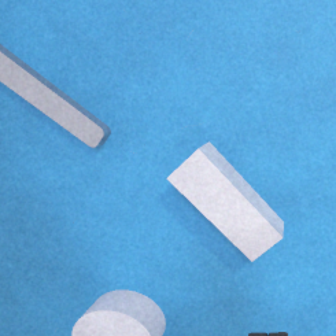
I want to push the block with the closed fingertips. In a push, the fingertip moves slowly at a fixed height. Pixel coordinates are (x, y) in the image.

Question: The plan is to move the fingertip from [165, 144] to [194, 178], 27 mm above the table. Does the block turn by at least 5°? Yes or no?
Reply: No
